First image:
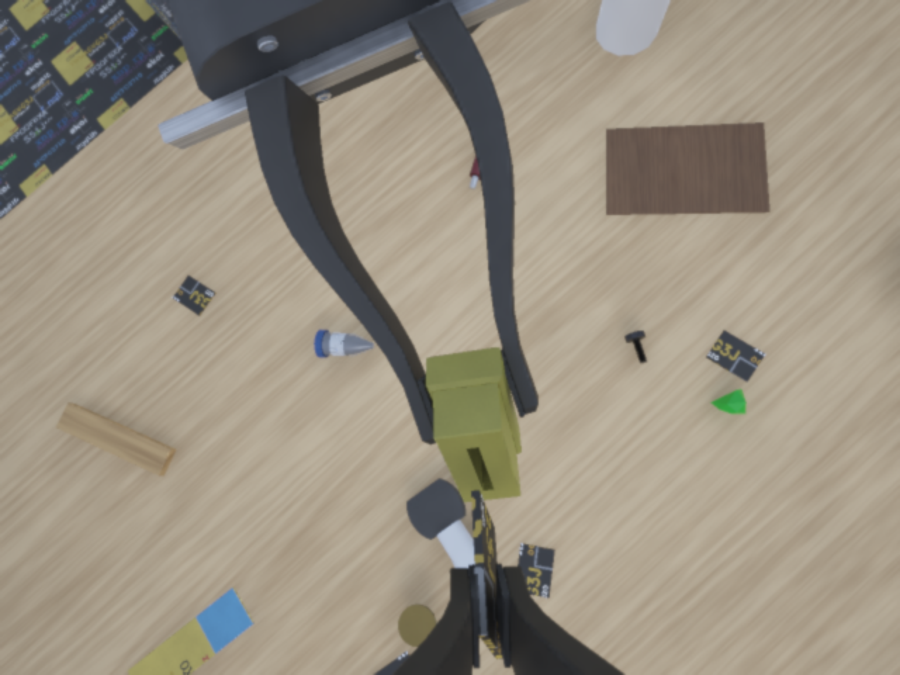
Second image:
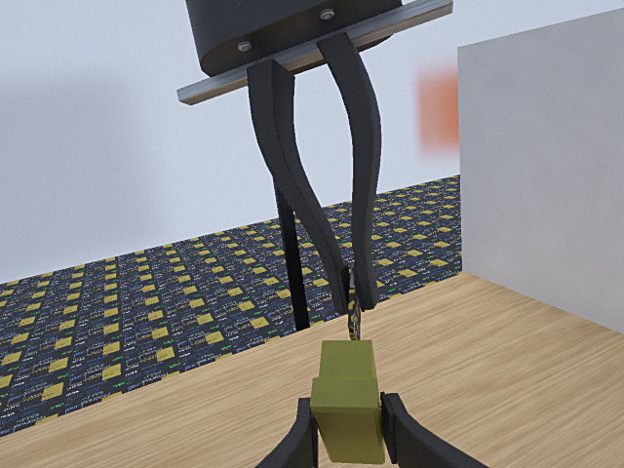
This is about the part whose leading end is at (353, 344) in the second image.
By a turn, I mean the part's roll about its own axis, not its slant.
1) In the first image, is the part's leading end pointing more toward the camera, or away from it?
Away
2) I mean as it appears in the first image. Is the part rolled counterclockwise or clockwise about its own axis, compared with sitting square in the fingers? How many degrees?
Counterclockwise, 11°
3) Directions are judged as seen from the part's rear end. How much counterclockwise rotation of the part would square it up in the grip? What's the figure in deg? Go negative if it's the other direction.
-11
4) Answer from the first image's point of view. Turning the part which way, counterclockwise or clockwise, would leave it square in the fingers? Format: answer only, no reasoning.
Clockwise
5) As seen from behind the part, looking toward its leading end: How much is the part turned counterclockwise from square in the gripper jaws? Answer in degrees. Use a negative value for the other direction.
11
